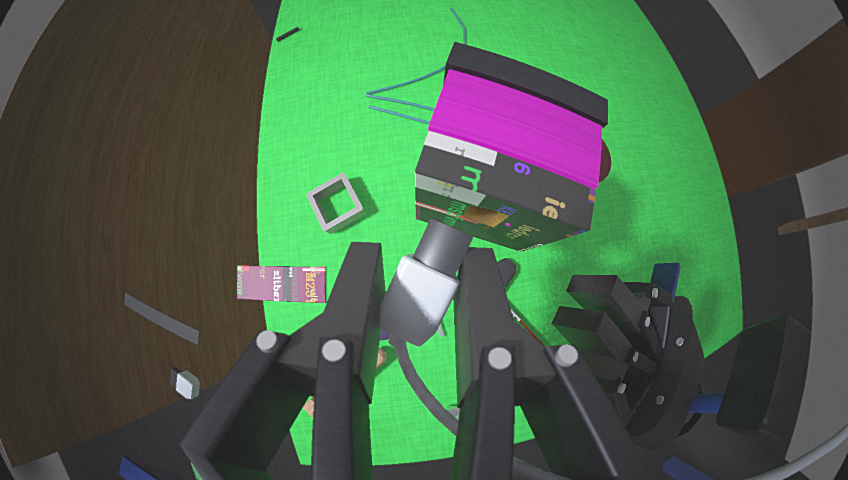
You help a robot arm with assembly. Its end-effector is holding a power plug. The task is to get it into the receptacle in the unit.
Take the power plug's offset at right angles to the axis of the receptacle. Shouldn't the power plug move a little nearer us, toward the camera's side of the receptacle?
No
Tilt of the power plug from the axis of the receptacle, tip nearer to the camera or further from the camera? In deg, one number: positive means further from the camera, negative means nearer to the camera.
-8
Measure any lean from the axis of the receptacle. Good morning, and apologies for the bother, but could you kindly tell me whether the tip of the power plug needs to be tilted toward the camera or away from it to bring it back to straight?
Away
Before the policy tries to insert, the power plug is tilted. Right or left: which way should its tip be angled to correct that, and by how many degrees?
Left, 9 degrees
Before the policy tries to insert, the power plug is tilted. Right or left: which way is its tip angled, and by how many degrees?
Right, 9 degrees
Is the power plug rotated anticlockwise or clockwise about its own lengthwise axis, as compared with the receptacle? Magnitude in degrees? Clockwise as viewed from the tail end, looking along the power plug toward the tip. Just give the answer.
anticlockwise, 1°
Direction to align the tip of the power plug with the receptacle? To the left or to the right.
right
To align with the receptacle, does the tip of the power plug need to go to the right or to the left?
right
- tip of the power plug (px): (450, 228)
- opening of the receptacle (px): (483, 216)
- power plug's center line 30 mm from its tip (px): (408, 316)
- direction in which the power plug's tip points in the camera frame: [0.43, -0.90, -0.02]
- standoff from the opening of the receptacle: 10 mm
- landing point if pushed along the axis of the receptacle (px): (459, 196)
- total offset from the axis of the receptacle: 17 mm
